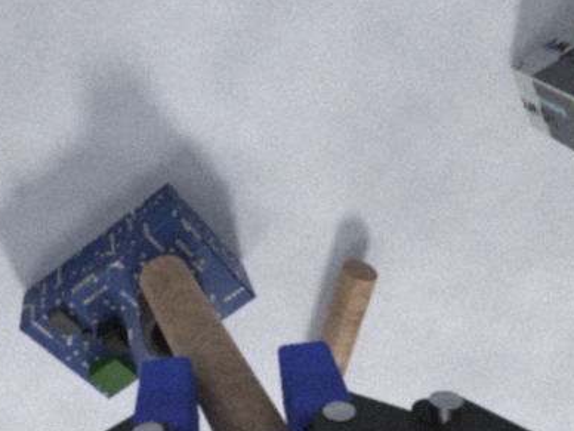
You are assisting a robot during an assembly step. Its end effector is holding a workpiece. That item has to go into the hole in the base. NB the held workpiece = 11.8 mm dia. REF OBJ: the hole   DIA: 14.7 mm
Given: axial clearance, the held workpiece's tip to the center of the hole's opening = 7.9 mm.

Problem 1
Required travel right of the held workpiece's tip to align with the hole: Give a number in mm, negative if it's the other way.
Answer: 1.0
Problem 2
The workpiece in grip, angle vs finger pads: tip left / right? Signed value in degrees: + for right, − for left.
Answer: -18
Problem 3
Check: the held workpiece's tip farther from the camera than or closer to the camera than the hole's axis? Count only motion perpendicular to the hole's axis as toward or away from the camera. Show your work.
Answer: Tip at (162, 275), hole at (178, 335)
Gap along the axis ≈ 7.9 mm
Pushed straight in, it lands at (159, 256)
Its miss has a component of 80.6 px closer to the camera
Scale that way ≈ 3.1 px/mm
Offset = 80.6 / 3.1 = 26.0 mm
So: Closer
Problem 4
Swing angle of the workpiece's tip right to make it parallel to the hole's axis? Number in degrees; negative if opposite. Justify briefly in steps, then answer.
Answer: Tip at (162, 275)
30 mm back along its center line: (207, 355)
If it were straight, that would be at (180, 362)
The difference has a component of 28.7 px right
At about 5.09 px/mm, that's 28.7 / 5.09 = 5.6 mm
Its tail end leans asin(5.6 / 30) = 11° that way, so its tip points left
So: 11
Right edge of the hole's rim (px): (205, 329)
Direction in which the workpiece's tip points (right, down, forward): [-0.33, -0.44, 0.83]
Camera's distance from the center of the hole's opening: 17.2 cm
